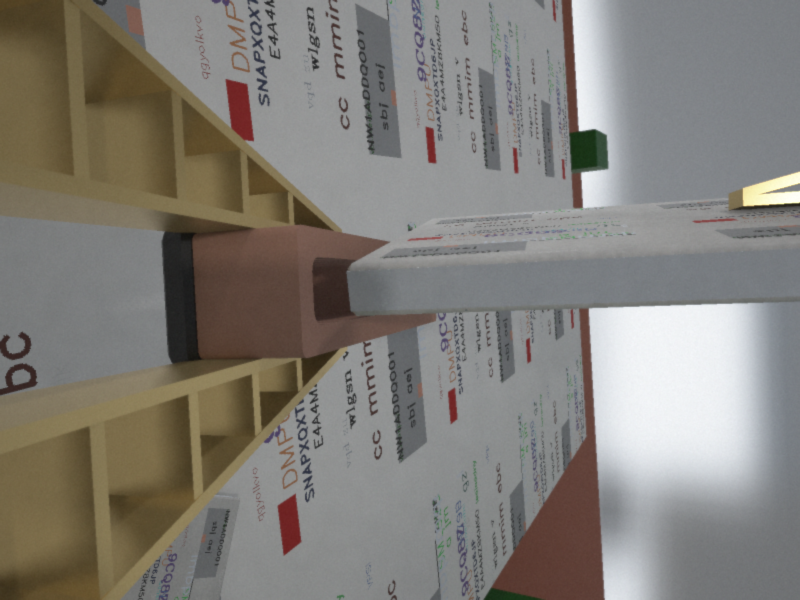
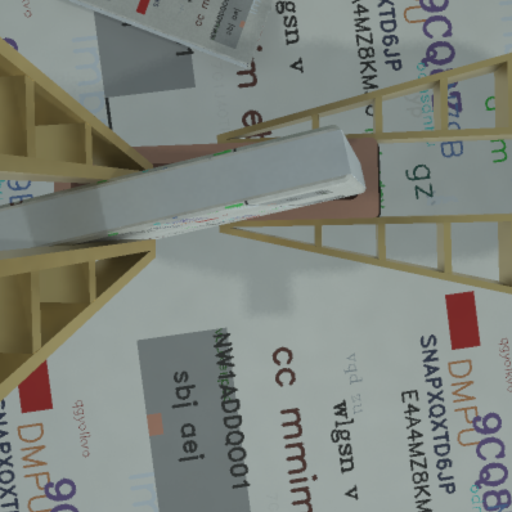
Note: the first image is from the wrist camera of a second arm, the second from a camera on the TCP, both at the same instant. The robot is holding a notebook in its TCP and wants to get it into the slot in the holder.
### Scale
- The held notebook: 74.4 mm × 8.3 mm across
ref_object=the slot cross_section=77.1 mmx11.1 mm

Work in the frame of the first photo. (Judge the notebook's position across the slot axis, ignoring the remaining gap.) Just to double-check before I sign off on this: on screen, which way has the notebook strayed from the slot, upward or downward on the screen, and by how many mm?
Upward, 7 mm

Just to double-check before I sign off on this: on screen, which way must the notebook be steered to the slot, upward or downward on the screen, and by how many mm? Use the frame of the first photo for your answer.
Downward, 7 mm

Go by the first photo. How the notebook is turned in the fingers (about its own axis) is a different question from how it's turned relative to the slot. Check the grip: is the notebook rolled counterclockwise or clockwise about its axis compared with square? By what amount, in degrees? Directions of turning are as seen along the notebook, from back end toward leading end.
Counterclockwise, 11 degrees

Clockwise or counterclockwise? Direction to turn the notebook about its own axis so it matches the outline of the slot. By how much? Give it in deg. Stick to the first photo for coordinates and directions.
Clockwise, 11 degrees

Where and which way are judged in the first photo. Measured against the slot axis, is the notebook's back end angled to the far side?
Yes

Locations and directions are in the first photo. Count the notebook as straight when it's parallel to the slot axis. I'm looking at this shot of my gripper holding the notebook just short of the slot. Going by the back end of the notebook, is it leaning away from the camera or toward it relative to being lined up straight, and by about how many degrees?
Away from the camera, 3°

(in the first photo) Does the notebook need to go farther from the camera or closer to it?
Farther from the camera, by 3 mm.

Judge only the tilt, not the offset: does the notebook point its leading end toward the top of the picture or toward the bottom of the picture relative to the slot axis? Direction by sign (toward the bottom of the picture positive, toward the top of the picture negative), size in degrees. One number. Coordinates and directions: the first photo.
0
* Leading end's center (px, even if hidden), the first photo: (402, 254)
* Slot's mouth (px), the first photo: (388, 287)
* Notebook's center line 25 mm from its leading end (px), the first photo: (521, 247)
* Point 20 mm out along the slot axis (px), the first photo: (478, 283)
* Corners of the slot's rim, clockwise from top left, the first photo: (311, 256), (430, 266), (431, 305), (314, 325)
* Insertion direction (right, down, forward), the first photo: [-0.96, 0.04, 0.29]
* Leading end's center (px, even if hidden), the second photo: (220, 208)
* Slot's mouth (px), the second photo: (211, 182)
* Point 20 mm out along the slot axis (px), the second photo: (197, 180)
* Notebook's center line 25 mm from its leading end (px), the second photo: (197, 208)
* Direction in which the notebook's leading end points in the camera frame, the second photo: [0.19, -0.01, 0.98]
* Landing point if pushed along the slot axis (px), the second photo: (222, 208)
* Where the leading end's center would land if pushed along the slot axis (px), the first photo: (382, 255)

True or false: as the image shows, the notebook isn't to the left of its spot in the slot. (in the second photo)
True

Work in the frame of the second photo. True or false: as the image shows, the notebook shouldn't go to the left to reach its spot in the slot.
False

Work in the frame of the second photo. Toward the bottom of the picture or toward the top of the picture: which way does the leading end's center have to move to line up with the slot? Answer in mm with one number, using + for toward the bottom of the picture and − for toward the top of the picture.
-7

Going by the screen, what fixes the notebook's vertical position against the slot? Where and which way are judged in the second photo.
Bring it higher
